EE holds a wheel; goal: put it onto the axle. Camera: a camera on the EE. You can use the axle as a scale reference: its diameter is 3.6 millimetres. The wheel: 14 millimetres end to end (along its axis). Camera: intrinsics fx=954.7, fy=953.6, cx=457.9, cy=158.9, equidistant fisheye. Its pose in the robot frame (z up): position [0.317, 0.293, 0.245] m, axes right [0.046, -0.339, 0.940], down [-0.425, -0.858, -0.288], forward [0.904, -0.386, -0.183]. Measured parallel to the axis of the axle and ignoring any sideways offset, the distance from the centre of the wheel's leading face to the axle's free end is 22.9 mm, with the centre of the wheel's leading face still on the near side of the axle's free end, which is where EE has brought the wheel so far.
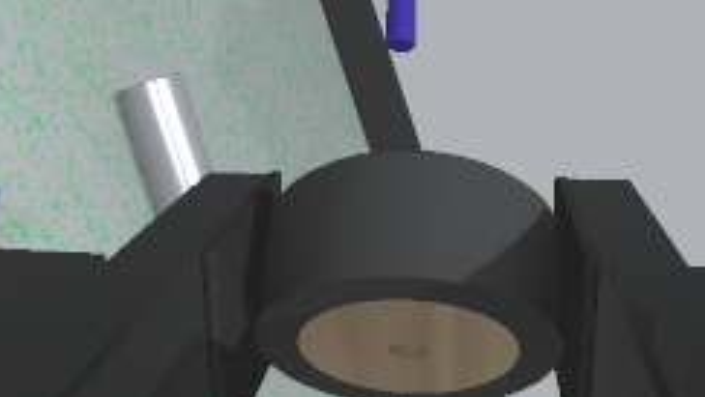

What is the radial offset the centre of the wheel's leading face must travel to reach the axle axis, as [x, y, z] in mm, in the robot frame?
[-0.6, 1.1, -1.1]
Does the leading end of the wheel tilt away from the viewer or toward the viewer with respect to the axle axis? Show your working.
Leading end at [414, 231]
10 mm back along its center line: [410, 314]
If it were straight, that would be at [414, 321]
The difference has a component of 5.0 px toward the viewer
At about 2.59 px/mm, that's 5.0 / 2.59 = 1.9 mm
Its tail end leans asin(1.9 / 10) = 11° that way, so its leading end points away from the viewer
Final answer: away
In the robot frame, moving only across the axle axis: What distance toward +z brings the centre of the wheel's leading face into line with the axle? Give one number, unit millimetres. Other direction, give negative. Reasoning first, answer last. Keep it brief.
Move to the right ≈ -1.5 mm, along [0.09, -0.36, 0.93]
Move away from the viewer ≈ -0.8 mm, along [0.64, -0.70, -0.33]
z: -1.5 × 0.93 + -0.8 × -0.33 = -1.1 mm
Final answer: -1.1
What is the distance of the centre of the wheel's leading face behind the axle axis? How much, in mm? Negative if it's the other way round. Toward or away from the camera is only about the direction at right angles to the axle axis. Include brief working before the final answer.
Leading end at [414, 231], axle at [401, 46]
Gap along the axis ≈ 22.9 mm
Pushed straight on, it lands at [414, 49]
Its miss has a component of 3.4 px away from the viewer
Scale that way ≈ 4.46 px/mm
Offset = 3.4 / 4.46 = 0.8 mm
Final answer: 0.8
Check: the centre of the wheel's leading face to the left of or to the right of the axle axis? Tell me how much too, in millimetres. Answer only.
right, 1.5 mm
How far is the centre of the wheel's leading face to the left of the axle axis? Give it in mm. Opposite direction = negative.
-1.5
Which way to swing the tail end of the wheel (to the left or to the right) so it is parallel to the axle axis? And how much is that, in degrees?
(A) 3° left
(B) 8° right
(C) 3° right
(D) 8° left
C
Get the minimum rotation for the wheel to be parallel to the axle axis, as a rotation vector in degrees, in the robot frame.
[-1, -2, 11]
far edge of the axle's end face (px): [401, 54]
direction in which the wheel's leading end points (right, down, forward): [0.02, -0.81, 0.59]
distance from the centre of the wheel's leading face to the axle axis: 1.7 mm
